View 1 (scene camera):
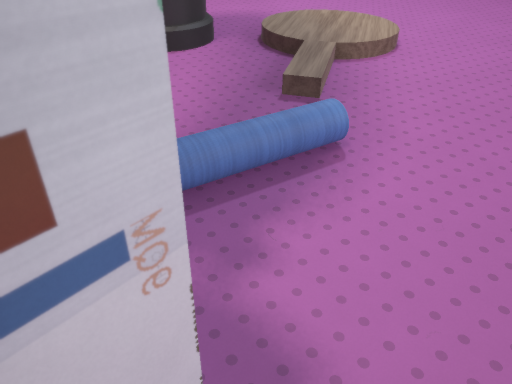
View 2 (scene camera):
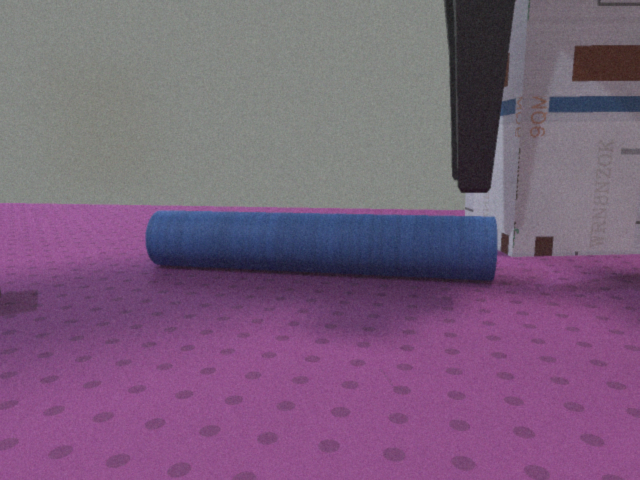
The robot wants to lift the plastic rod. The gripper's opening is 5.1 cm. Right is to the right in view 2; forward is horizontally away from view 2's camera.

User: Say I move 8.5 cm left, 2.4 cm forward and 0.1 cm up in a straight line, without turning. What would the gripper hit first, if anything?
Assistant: Nothing
